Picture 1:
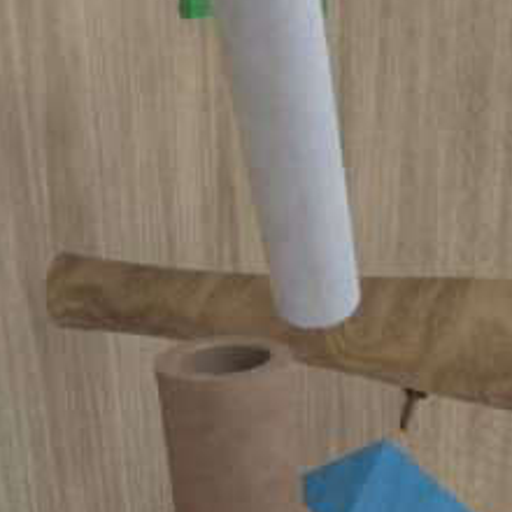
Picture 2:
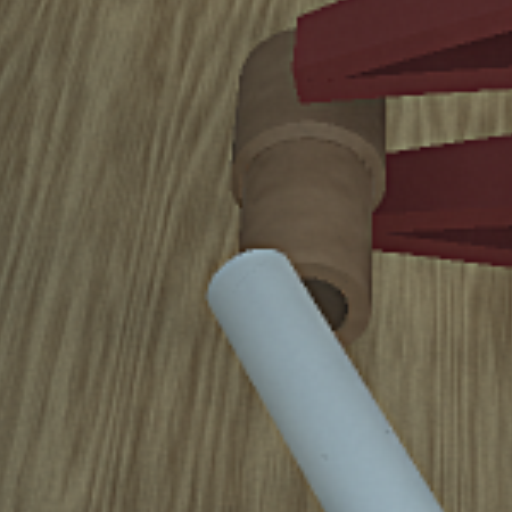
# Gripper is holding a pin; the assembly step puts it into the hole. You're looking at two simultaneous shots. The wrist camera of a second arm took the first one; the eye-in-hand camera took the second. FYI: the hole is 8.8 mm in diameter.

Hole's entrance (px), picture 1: (223, 357)

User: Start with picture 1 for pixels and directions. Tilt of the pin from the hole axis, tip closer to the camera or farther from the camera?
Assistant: Farther

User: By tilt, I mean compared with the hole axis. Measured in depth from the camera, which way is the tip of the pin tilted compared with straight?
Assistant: Away from the camera
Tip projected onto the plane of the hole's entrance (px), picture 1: (320, 345)
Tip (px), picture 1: (317, 298)
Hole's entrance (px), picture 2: (302, 311)
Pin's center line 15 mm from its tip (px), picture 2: (313, 393)
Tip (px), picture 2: (249, 284)
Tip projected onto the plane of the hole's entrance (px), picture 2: (251, 248)
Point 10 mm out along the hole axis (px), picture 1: (212, 254)

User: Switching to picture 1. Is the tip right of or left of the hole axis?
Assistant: Right

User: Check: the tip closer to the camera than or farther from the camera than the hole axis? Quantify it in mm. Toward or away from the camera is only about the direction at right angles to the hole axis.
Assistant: 1.9 mm farther

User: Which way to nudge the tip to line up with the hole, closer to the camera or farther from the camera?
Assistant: Closer
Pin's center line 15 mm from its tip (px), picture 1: (293, 164)

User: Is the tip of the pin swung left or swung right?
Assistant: It's swung right.
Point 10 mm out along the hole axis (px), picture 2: (300, 387)
